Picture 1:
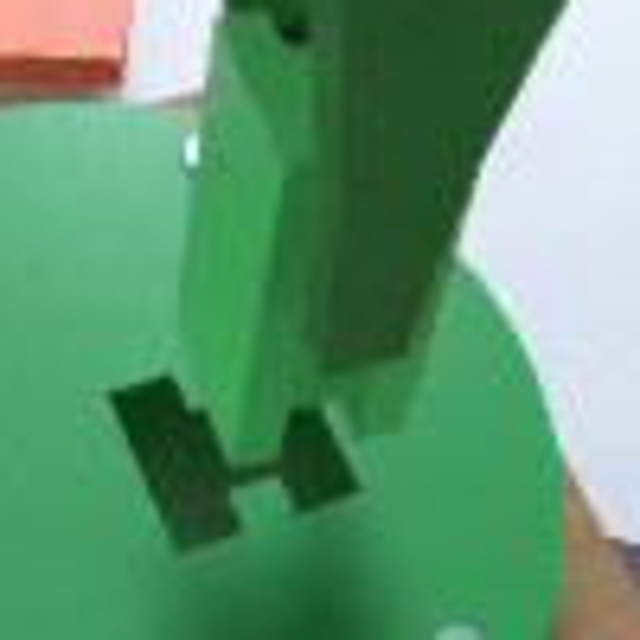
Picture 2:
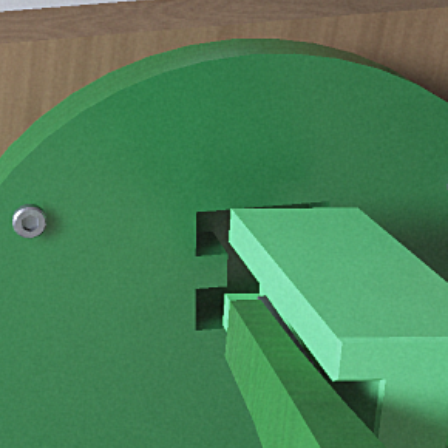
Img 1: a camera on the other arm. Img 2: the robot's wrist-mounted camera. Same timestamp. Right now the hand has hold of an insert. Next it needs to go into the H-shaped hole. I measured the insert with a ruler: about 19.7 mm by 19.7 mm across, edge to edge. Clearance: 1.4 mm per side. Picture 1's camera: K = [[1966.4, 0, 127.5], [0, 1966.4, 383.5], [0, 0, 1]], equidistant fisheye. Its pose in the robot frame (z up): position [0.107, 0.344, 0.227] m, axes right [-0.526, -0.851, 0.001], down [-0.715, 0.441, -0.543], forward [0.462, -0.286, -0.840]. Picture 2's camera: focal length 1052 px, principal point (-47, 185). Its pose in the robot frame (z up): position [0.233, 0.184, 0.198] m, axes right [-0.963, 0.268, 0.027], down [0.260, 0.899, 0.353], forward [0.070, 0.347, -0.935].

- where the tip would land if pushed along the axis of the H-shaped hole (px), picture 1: (279, 432)
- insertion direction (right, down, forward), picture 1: [0.00, 0.54, 0.84]
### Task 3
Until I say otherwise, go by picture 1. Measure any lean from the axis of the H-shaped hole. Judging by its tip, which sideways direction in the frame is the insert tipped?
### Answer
Left
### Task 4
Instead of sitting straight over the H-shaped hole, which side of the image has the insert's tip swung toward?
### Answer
Left
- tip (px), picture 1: (286, 377)
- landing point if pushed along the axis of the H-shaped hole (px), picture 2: (266, 237)
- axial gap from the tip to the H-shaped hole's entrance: 11.4 mm
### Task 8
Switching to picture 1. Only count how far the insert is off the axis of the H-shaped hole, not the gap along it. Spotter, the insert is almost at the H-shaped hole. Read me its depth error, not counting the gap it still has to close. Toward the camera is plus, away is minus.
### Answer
-1.9 mm
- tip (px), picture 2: (288, 266)
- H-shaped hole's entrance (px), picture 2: (261, 267)
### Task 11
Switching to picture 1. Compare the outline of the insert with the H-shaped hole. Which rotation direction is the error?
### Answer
Clockwise
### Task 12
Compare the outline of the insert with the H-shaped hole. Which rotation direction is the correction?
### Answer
Counterclockwise
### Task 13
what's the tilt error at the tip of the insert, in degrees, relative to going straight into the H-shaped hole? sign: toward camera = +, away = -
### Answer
+3°
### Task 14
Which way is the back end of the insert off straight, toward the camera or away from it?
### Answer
Away from the camera, by 3°.
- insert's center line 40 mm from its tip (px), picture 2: (388, 385)
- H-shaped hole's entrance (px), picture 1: (233, 442)
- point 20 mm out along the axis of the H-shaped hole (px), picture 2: (300, 323)
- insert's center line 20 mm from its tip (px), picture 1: (311, 263)
